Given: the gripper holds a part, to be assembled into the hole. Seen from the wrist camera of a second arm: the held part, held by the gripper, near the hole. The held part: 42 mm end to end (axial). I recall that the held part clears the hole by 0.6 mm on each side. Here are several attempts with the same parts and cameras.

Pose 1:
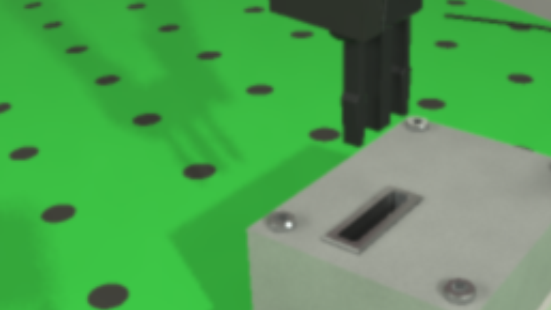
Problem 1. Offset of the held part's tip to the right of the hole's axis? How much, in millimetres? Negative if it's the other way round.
0
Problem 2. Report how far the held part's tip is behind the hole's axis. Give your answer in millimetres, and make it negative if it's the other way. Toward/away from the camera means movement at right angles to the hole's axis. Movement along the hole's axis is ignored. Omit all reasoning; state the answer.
0

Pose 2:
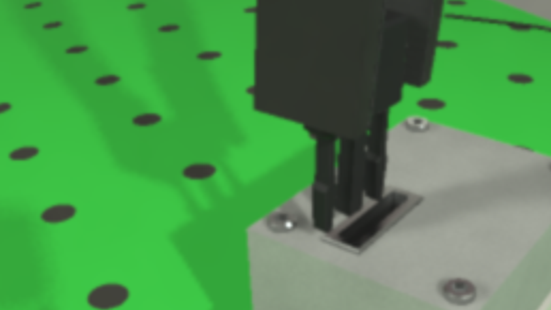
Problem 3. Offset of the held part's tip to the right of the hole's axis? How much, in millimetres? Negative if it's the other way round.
-6
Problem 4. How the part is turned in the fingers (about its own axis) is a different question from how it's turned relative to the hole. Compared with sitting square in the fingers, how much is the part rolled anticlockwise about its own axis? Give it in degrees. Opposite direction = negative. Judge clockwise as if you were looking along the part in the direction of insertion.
-13
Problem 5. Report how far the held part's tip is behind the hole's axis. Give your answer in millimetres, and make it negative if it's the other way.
-4

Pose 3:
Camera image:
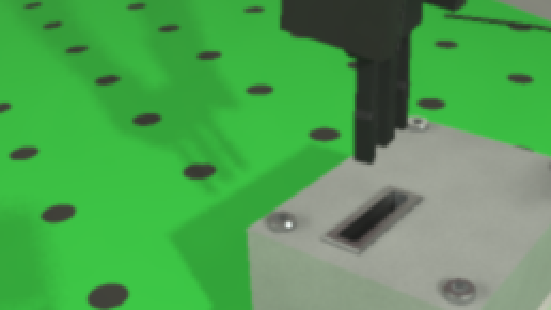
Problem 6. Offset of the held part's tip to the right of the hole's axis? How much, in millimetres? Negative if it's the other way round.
1
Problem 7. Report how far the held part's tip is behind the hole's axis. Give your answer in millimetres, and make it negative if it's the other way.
-2
